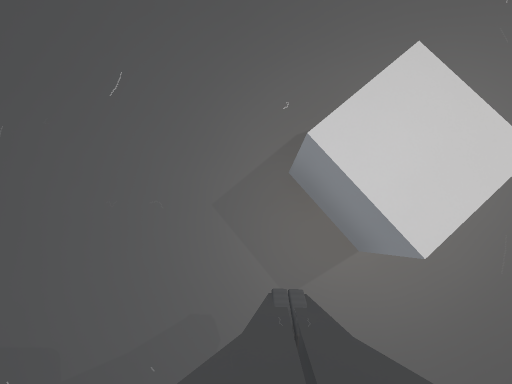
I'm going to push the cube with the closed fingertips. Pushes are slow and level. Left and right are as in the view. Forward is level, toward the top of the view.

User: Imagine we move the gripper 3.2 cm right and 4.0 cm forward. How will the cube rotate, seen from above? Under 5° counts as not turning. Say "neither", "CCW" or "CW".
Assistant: neither
